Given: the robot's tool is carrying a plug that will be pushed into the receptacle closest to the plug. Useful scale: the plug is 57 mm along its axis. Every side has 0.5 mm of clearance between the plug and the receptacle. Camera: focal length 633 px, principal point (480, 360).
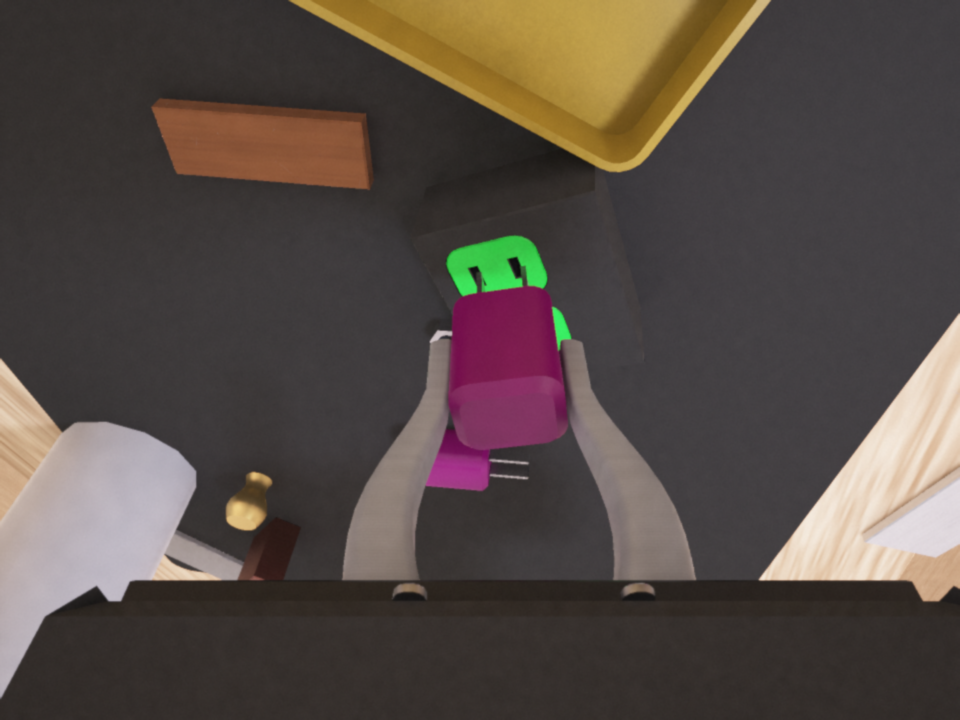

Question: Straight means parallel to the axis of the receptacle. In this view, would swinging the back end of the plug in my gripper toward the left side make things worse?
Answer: No
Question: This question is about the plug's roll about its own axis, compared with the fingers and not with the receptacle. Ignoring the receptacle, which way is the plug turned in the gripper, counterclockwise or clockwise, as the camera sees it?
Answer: It's turned counterclockwise in the gripper.
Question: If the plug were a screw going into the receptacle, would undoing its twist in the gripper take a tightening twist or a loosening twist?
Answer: It would take a tightening twist of 10 degrees.
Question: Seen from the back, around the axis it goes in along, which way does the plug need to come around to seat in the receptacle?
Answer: Counterclockwise
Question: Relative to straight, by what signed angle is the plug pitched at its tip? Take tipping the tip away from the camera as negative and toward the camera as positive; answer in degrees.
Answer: -7°
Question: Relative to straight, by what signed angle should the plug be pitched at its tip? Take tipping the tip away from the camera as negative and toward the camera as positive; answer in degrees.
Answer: +7°
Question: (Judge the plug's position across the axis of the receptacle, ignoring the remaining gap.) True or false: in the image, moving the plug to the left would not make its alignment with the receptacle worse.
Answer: True
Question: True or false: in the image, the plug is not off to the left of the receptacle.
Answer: True
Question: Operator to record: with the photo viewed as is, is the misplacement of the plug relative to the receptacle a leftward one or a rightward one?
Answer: Rightward
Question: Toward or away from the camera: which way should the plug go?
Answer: Away from the camera
